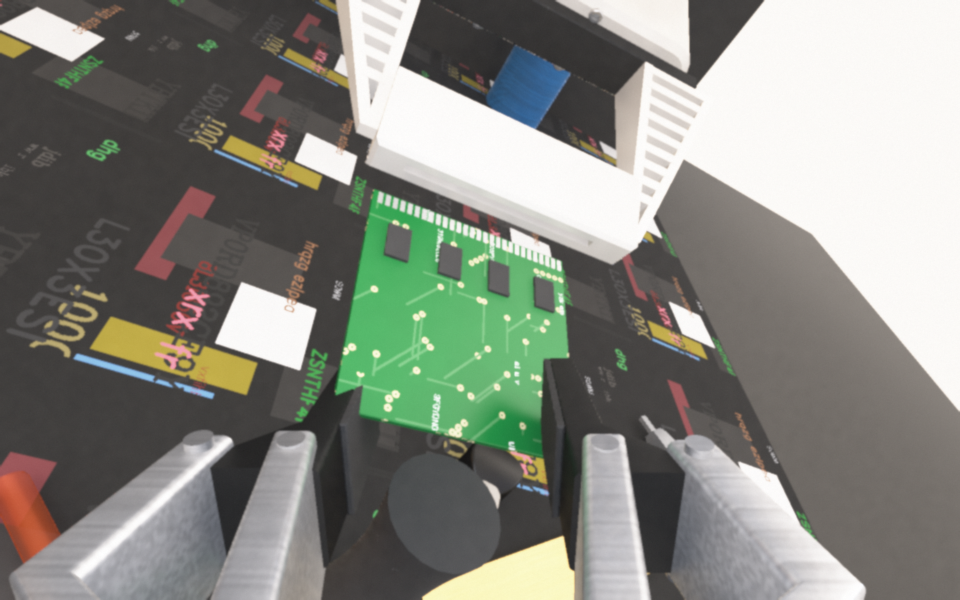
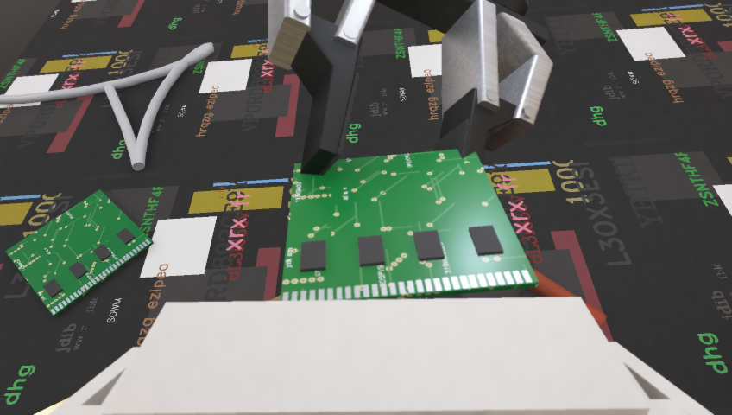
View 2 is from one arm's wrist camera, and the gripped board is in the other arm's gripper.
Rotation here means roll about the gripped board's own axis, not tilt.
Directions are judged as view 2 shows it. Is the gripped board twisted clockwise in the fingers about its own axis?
No
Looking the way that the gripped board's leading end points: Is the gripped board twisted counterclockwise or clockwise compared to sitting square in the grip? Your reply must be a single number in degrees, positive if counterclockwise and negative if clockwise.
-29
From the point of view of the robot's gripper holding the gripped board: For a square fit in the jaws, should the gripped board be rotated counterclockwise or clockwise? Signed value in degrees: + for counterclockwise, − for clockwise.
29
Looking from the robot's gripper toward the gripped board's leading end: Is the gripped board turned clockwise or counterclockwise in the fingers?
Clockwise
